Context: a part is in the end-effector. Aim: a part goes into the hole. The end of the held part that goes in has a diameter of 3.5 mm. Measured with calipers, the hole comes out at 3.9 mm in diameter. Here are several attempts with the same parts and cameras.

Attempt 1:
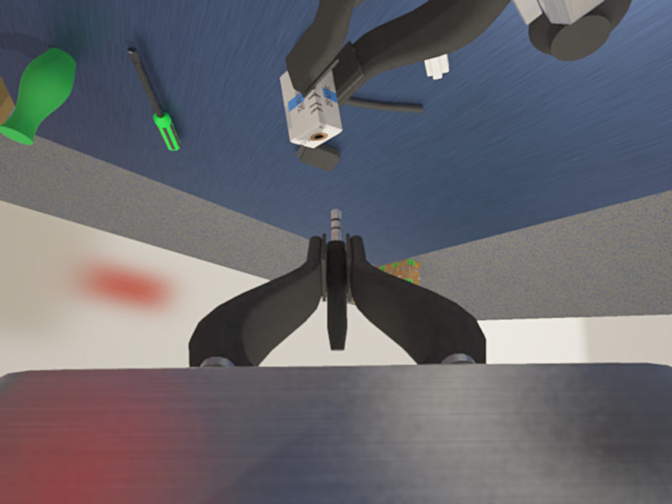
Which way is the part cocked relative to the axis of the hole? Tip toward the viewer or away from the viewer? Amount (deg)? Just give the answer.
19° away
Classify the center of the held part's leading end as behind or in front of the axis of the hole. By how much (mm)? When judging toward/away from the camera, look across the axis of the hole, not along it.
0 mm
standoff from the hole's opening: 29 mm

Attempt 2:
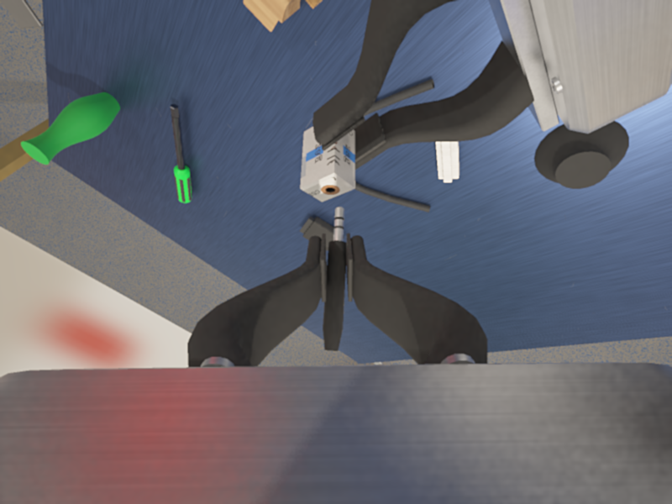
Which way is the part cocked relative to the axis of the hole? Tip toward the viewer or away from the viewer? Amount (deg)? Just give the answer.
4° toward
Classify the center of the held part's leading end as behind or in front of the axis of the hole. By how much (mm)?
2 mm behind
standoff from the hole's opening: 6 mm
